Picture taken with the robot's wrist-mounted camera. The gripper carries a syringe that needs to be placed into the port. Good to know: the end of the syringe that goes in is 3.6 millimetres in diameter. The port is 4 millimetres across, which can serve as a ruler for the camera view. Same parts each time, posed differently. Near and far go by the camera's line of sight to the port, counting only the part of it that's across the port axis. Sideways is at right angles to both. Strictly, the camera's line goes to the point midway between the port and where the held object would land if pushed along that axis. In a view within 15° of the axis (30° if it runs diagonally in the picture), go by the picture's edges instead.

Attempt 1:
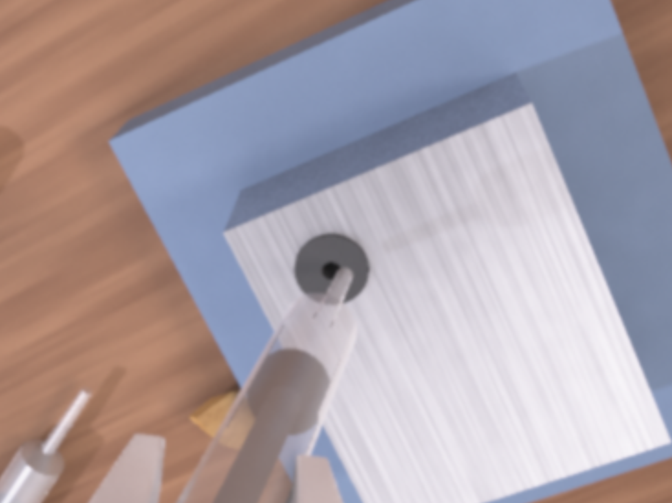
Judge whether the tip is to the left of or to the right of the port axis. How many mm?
2.7 mm right
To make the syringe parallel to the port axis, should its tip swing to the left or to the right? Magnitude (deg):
8 degrees left
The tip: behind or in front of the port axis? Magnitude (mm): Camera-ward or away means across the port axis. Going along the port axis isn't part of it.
2.4 mm in front
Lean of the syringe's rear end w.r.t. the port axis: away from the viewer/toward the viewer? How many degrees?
1 degree toward

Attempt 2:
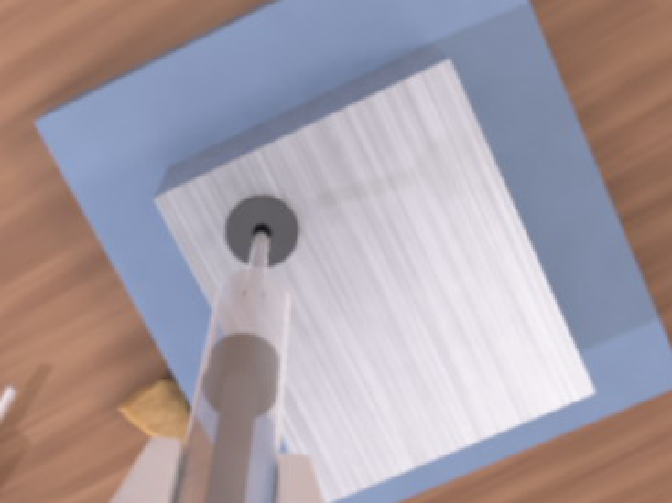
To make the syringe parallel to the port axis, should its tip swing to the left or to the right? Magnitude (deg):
2 degrees left
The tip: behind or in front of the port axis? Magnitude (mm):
1.7 mm in front
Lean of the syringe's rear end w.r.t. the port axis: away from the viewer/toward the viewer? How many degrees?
7 degrees away

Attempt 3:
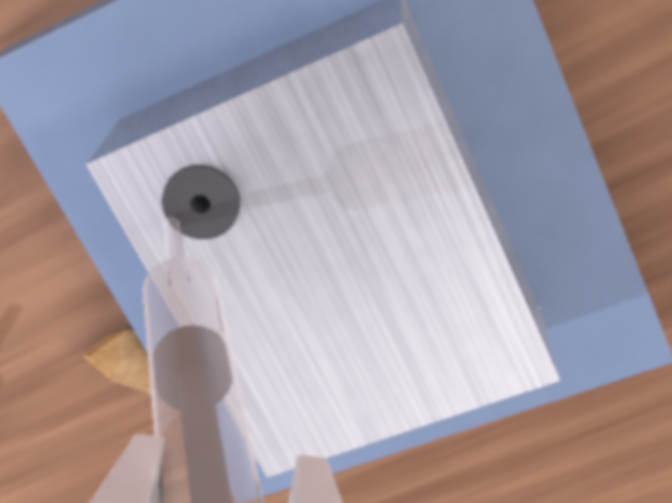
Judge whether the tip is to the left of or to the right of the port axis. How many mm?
3.5 mm left
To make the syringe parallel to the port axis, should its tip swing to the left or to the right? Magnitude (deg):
14 degrees right
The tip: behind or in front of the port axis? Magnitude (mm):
5.7 mm behind

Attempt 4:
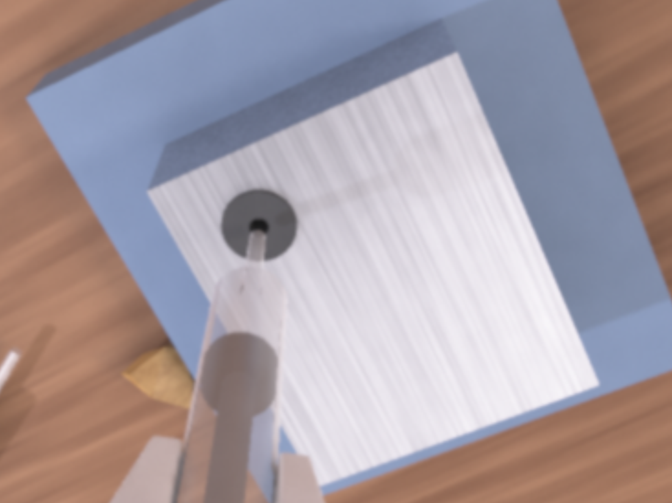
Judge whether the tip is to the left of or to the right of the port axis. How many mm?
0.0 mm
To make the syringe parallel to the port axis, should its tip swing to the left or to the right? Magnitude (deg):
0 degrees
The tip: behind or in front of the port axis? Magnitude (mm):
0.0 mm
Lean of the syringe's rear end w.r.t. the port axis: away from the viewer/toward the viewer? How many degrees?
0 degrees

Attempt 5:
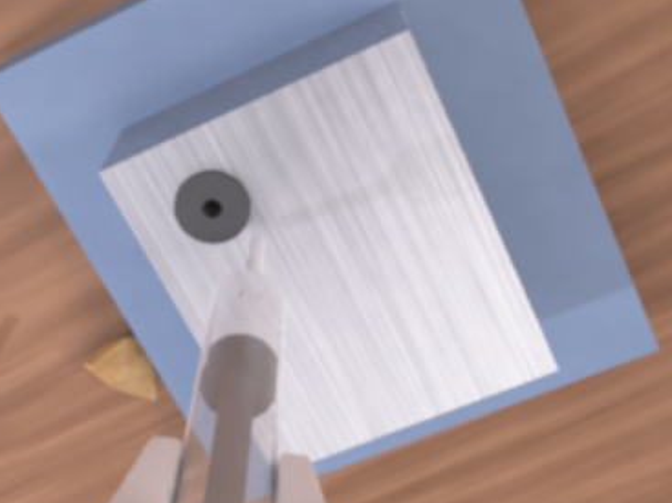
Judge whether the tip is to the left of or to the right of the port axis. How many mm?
9.6 mm right
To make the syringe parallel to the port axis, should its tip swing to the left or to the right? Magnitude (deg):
0 degrees
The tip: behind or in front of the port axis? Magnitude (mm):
3.5 mm behind
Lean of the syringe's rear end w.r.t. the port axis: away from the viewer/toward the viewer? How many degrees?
0 degrees

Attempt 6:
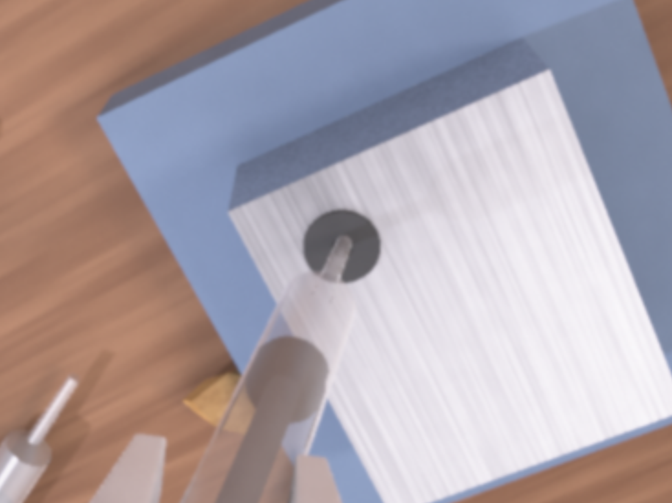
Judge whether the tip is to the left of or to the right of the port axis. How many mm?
0.5 mm right
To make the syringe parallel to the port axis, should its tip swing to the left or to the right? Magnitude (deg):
11 degrees left
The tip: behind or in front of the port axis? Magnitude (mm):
1.8 mm in front
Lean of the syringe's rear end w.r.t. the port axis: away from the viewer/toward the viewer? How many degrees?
1 degree away

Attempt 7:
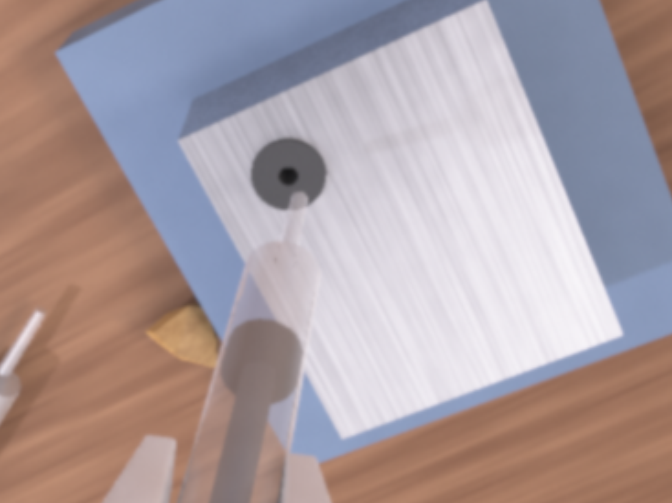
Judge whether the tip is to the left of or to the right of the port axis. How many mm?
2.4 mm right
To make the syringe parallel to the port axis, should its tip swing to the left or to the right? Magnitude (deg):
5 degrees left
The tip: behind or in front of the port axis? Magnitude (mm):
0.6 mm in front
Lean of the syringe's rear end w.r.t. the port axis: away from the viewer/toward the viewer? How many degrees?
7 degrees away

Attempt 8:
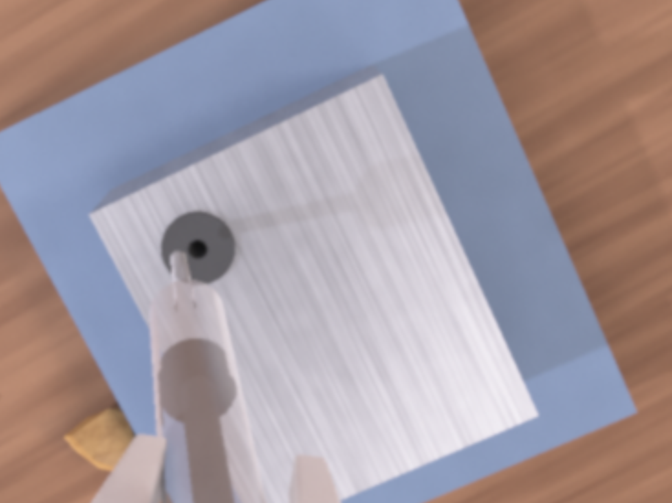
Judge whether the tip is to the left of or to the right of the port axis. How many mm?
2.9 mm left
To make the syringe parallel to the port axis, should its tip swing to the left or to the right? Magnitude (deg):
11 degrees right
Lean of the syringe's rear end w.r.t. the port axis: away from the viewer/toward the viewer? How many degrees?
4 degrees away
